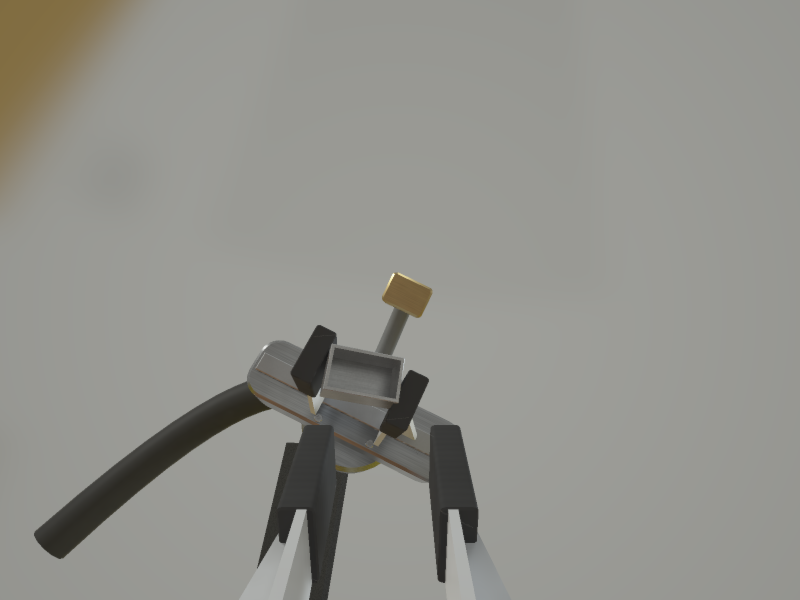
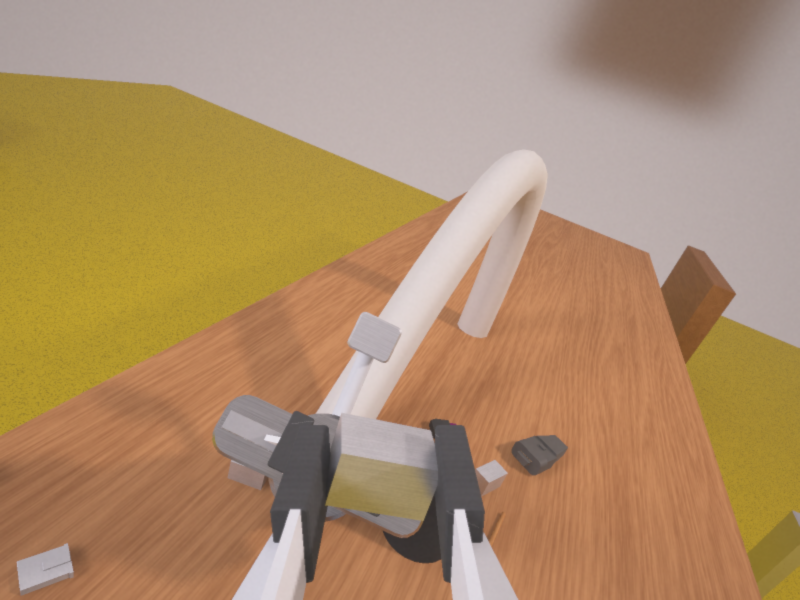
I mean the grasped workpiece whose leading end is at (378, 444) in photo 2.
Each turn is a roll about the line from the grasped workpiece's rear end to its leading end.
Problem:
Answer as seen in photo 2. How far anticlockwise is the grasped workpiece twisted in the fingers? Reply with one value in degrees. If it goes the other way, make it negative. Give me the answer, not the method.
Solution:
-17
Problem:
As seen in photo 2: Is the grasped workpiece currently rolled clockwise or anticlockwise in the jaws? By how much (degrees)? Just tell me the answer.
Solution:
17 degrees clockwise
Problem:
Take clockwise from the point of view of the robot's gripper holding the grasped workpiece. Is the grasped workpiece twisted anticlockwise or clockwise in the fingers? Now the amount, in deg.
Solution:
17 degrees clockwise
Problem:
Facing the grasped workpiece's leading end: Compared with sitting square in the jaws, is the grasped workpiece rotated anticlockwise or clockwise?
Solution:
anticlockwise
